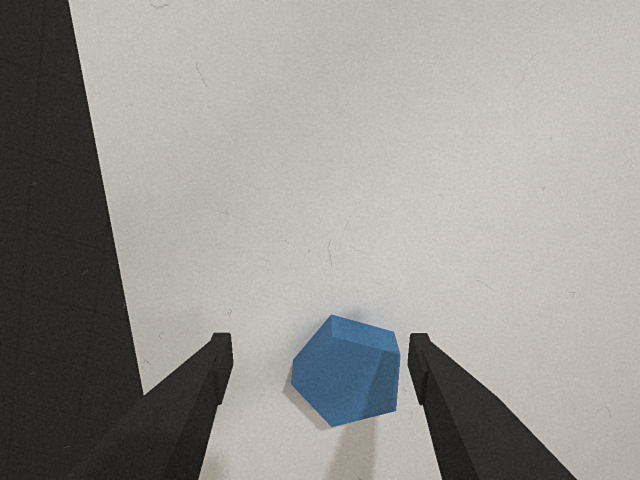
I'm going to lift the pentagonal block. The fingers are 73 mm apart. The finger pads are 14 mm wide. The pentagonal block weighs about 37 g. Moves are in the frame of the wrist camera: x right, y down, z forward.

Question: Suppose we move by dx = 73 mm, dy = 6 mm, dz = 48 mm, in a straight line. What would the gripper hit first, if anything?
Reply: The pentagonal block
